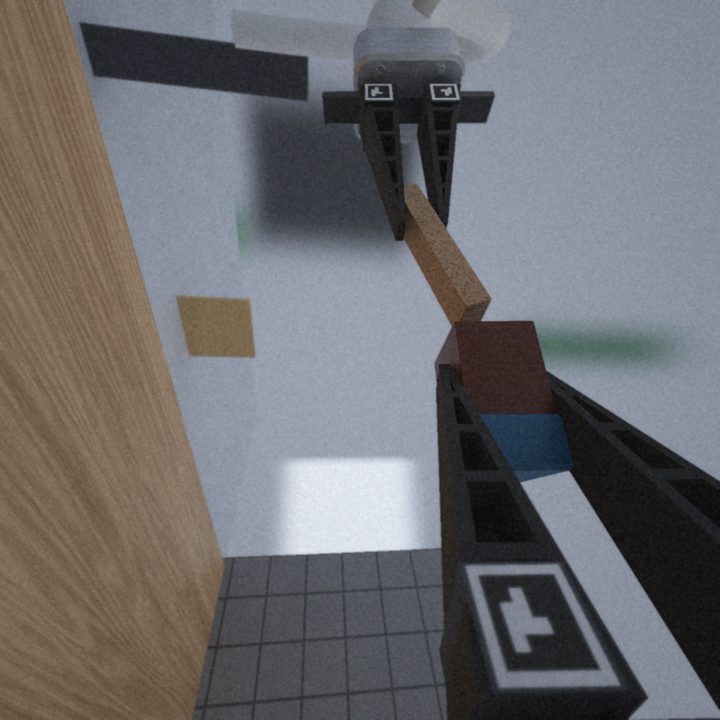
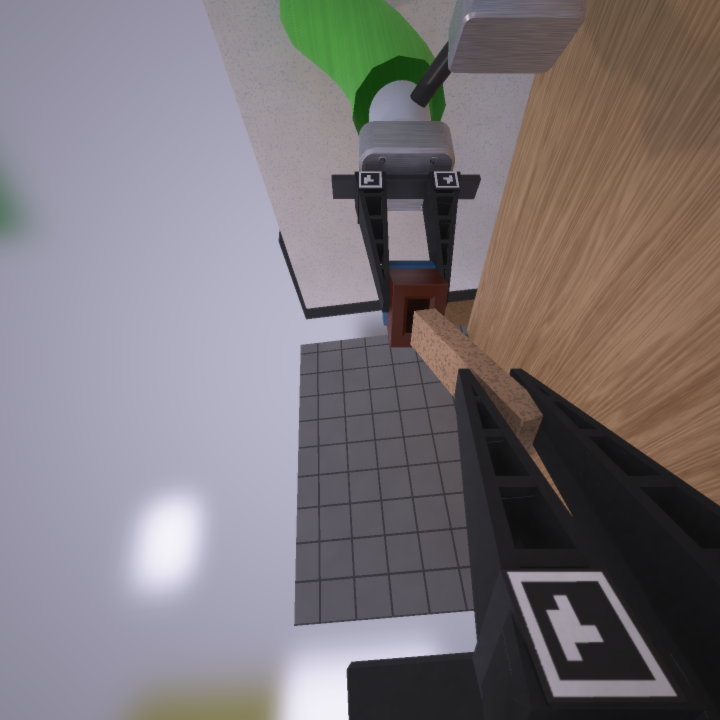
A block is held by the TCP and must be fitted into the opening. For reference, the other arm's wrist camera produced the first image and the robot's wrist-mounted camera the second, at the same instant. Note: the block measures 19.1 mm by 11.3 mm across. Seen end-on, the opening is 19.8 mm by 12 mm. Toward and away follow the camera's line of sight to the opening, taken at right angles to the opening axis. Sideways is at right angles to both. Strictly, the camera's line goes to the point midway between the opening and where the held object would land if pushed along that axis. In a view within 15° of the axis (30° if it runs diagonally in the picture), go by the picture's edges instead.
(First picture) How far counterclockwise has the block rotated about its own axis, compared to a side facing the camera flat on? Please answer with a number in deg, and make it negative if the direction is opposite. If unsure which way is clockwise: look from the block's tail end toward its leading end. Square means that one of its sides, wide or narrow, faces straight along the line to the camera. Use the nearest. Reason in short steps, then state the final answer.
Across its leading end, its midline runs from [461, 320] to [484, 314]
Square to the camera, that would run from [461, 323] to [484, 311]
So it's rolled about 31° counterclockwise
Answer: +31
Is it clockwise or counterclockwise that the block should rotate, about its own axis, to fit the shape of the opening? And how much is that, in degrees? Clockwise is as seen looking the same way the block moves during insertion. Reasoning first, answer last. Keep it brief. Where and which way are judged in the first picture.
Across its leading end, its midline runs from [461, 320] to [484, 314]
Matched to the opening, that would run from [461, 320] to [484, 314]
So it's rolled about 0°
Answer: 0°
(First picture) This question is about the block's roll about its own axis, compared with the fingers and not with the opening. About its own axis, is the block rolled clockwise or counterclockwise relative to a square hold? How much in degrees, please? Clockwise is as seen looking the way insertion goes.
1° clockwise
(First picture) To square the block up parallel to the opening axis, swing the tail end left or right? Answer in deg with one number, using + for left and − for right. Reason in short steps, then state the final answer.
Leading end at [473, 317]
50 mm back along its center line: [426, 239]
If it were straight, that would be at [457, 229]
The difference has a component of 32.3 px left
At about 2.14 px/mm, that's 32.3 / 2.14 = 15.1 mm
Its tail end leans asin(15.1 / 50) = 18° that way, so its leading end points right
Answer: -18
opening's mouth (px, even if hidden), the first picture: [478, 343]
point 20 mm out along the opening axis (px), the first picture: [470, 302]
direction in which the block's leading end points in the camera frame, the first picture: [0.30, 0.82, -0.48]
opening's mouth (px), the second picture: [418, 317]
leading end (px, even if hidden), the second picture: [422, 326]
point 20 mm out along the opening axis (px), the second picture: [424, 332]
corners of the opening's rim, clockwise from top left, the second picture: [408, 300], [431, 300], [427, 334], [405, 334]
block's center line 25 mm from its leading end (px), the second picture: [445, 351]
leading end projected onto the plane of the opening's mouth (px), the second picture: [418, 317]
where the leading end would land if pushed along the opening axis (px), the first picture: [477, 343]
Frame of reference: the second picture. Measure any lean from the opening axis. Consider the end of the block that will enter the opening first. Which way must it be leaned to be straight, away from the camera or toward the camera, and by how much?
Away from the camera, 12°
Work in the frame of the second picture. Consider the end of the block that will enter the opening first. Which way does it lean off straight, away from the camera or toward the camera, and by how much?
Toward the camera, 12°
